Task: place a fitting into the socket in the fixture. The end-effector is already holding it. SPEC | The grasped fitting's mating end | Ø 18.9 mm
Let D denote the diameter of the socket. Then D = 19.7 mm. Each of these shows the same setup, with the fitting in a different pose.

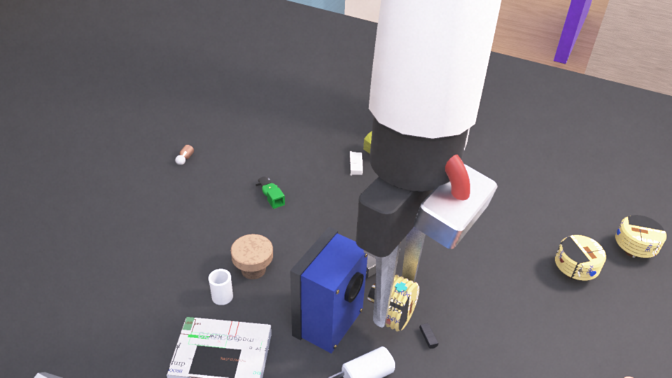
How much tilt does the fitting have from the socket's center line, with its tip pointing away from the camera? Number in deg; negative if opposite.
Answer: +1
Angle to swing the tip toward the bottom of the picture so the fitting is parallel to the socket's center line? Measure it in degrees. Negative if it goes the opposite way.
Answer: -2
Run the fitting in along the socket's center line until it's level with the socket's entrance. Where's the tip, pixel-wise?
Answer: (361, 286)
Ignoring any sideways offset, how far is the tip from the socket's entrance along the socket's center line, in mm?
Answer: 12 mm

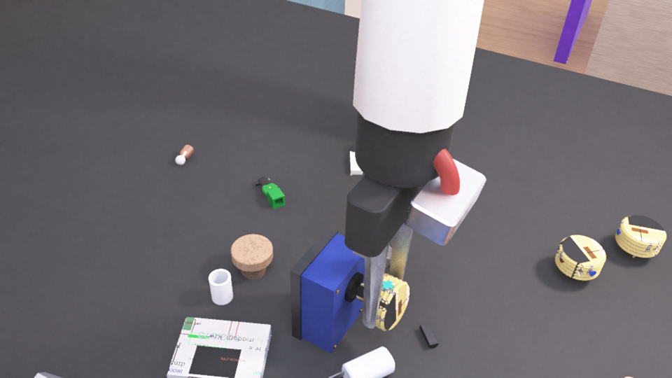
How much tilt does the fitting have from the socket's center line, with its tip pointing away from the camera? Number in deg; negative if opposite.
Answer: +8
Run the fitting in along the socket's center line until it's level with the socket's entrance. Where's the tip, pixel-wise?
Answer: (357, 288)
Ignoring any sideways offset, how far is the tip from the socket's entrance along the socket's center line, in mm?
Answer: 5 mm
